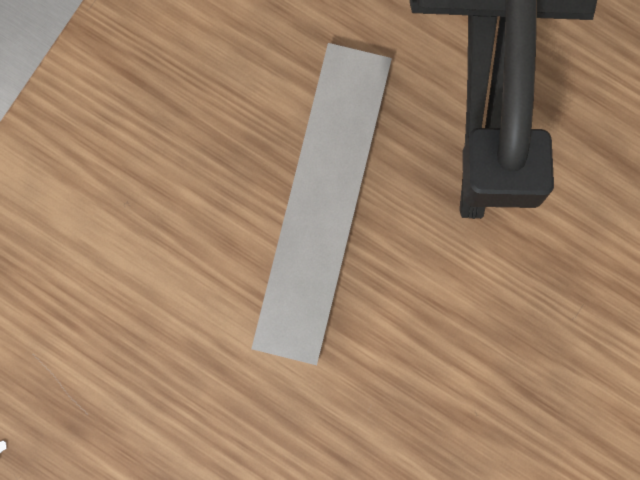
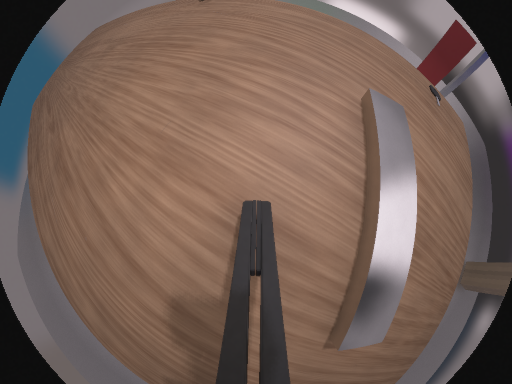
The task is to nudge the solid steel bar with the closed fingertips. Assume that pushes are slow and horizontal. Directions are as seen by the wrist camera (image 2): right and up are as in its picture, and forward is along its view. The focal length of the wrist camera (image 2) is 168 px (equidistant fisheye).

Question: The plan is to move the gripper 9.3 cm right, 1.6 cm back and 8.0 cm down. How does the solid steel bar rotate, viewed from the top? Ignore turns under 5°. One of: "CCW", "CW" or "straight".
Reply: CCW

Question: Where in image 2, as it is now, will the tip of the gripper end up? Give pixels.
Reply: (388, 315)

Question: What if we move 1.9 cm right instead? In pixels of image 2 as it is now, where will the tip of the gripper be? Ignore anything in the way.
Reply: (295, 204)
